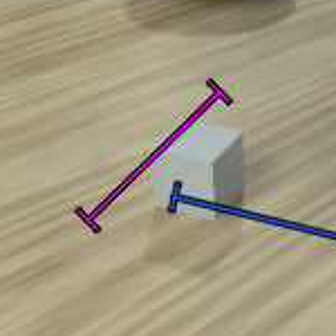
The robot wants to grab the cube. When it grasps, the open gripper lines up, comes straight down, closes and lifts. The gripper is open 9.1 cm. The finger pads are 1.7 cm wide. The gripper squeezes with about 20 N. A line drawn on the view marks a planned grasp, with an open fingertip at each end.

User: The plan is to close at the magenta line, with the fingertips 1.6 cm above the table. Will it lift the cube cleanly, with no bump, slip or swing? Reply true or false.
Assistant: true
